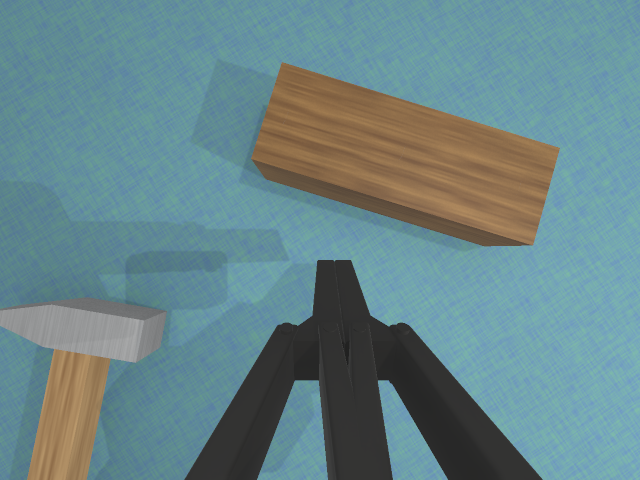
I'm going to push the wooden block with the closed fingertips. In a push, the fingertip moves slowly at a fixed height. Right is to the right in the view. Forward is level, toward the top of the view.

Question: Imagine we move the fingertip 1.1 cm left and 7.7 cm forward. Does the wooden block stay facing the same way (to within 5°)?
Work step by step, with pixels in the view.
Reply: The push goes from (333, 274) to (313, 137).
In the view, it goes mostly up.
The center of mass is at (395, 165). Projected to the push's height, it's at (404, 156).
The push's line passes left of the center of mass.
Pushing up, left of the center of mass, turns it clockwise.
Answer: No.

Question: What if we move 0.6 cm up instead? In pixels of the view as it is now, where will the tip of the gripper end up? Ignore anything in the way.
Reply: (334, 275)

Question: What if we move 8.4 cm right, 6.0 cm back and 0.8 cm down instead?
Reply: (477, 377)
